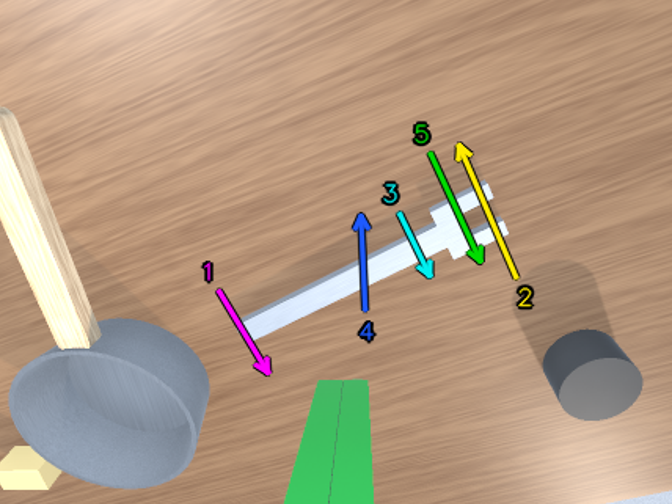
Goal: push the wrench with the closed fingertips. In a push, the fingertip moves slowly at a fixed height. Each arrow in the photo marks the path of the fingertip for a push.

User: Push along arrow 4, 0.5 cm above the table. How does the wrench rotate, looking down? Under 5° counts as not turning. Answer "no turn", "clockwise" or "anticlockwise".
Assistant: clockwise
